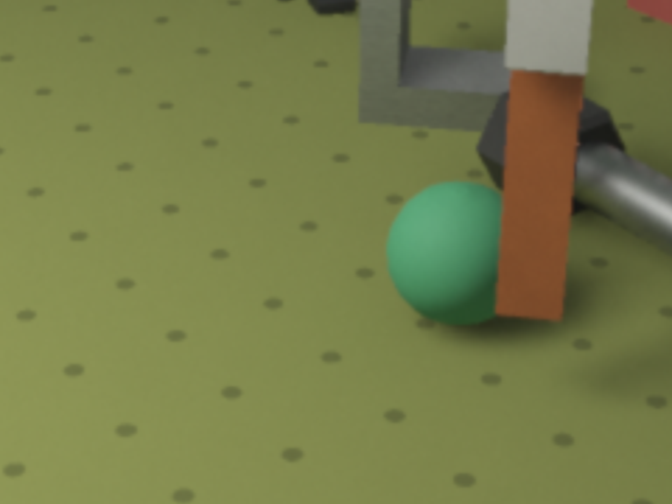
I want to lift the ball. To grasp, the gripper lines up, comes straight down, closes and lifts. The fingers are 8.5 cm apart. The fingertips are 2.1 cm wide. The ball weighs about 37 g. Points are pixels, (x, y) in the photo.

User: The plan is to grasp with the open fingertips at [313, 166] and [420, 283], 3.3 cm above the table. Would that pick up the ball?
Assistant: No
